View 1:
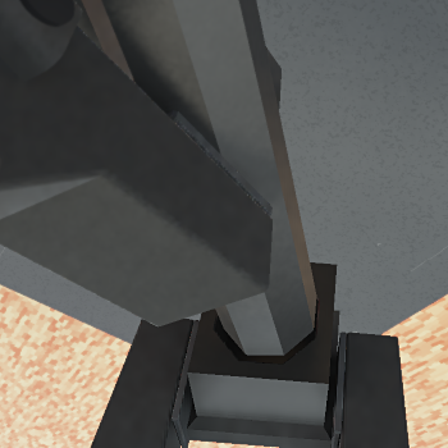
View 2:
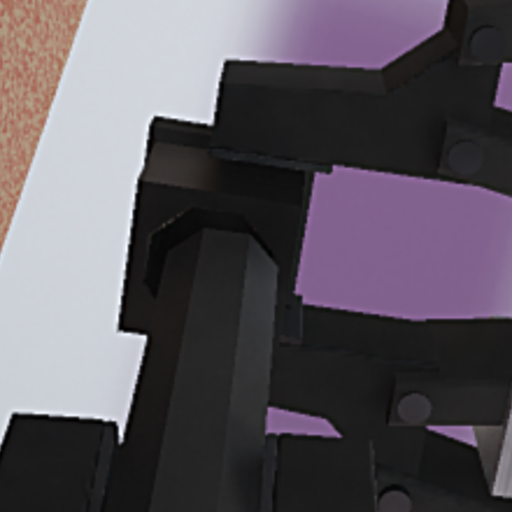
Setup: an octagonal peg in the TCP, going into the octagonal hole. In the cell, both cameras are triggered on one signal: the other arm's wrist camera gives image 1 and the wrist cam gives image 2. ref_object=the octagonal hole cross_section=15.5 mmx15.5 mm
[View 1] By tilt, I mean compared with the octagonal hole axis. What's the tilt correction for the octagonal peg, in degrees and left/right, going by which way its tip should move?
8° left

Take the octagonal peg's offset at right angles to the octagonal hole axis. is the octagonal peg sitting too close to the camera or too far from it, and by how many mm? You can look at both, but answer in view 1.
too close to the camera, 1.8 mm

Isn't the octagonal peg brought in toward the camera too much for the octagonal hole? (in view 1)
Yes
